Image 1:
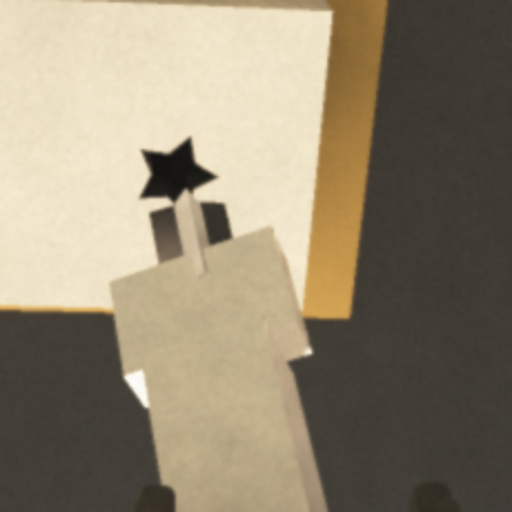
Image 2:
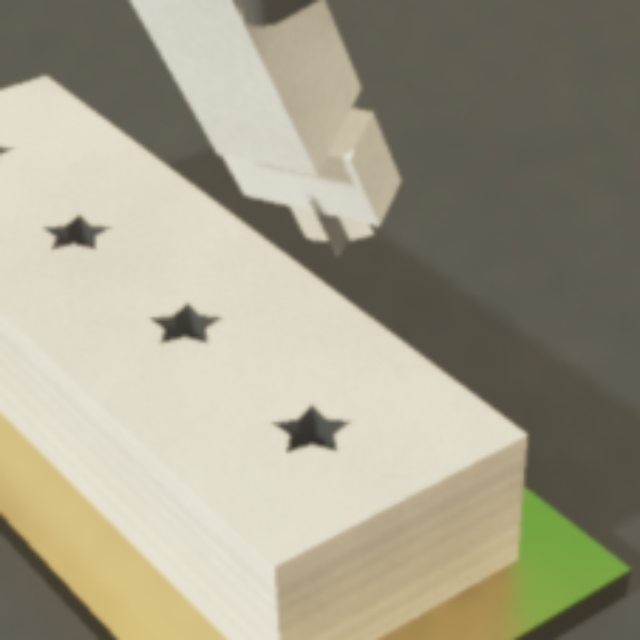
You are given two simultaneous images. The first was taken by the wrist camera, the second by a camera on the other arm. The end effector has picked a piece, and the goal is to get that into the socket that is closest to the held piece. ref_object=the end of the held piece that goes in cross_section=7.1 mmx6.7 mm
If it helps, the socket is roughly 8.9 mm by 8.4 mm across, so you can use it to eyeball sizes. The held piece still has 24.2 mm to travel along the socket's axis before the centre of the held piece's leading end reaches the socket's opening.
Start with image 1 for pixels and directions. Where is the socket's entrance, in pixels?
(175, 175)
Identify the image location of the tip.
(186, 214)
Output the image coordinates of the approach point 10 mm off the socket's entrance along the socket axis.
(179, 208)
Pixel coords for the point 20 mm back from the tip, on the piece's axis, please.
(224, 390)
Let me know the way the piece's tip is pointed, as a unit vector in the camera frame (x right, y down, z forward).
[-0.16, -0.81, 0.57]
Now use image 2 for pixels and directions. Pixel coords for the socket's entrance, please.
(311, 430)
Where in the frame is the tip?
(341, 227)
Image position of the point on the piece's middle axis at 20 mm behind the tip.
(280, 102)
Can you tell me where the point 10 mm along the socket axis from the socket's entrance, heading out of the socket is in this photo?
(309, 357)
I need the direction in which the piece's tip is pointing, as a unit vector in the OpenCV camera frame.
[0.22, 0.38, 0.90]
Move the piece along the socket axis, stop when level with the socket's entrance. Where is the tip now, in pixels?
(345, 413)
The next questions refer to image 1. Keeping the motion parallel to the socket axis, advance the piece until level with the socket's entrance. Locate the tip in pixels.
(175, 132)
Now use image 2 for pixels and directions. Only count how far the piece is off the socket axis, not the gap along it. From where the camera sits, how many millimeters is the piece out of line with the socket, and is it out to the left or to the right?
4 mm, to the right
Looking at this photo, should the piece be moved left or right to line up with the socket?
It should be moved left.
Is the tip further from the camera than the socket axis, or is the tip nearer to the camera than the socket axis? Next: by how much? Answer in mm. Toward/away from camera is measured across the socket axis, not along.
3 mm further
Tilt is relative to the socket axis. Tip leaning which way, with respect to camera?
Away from the camera.
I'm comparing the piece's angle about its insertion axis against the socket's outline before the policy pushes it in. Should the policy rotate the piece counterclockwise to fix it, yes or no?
No.
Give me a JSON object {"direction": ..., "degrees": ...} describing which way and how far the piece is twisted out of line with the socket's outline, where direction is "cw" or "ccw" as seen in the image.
{"direction": "ccw", "degrees": 25}
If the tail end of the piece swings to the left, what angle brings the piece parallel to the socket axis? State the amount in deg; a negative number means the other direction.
-16
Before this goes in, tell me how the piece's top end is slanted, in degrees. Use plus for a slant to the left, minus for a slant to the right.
+16°
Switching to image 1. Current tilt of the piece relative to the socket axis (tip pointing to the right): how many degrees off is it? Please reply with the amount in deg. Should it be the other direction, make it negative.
-3
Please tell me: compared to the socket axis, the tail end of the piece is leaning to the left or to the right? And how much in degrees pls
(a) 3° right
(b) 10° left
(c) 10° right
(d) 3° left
a
